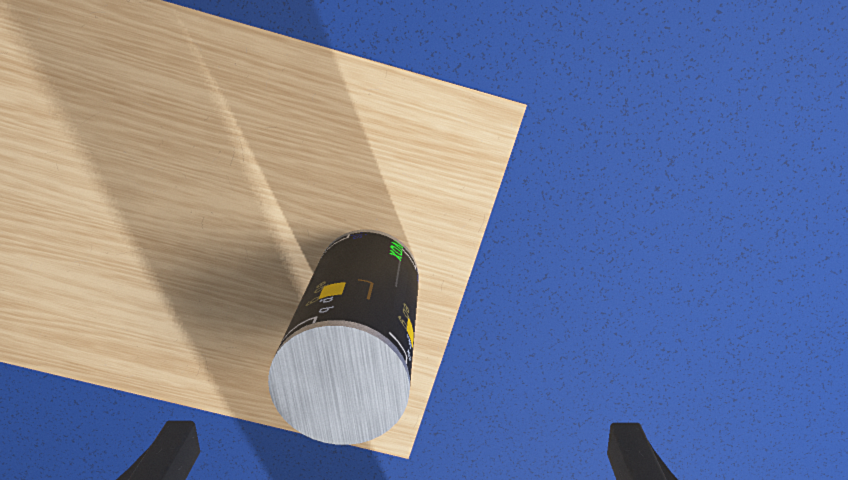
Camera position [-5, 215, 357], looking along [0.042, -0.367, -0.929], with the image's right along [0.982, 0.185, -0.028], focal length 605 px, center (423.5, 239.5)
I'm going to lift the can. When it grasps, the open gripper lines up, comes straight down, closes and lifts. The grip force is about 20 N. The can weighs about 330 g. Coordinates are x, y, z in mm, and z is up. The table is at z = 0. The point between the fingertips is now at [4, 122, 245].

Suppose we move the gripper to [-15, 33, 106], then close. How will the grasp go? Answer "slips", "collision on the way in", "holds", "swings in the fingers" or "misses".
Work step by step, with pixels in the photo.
Open fingertips: [256, 383] and [445, 384]
Their height above the table: 106 mm
Way in: clear.
The fingers overlap it by 16 mm from their tips.
Width at the pads: 64 mm
Once gripped, the pads press on it about 10° from head-on.
Weight: about 330 g
Center of mass: [356, 322], 10 mm horizontally from the middle of where it's gripped
The pads can hold that.
Answer: holds

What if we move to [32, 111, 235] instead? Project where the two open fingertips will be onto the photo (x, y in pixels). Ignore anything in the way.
[319, 459] and [691, 461]

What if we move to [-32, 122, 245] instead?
[40, 409] and [451, 411]
